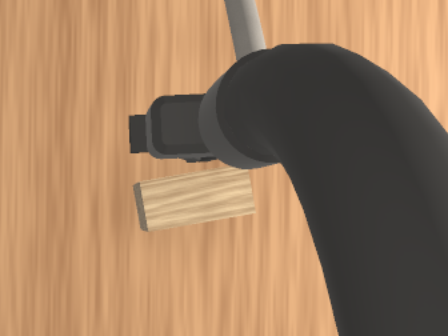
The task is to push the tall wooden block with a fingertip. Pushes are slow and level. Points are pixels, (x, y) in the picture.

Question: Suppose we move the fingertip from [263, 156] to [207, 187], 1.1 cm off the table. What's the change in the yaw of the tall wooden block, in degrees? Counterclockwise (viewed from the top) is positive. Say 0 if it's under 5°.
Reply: 0
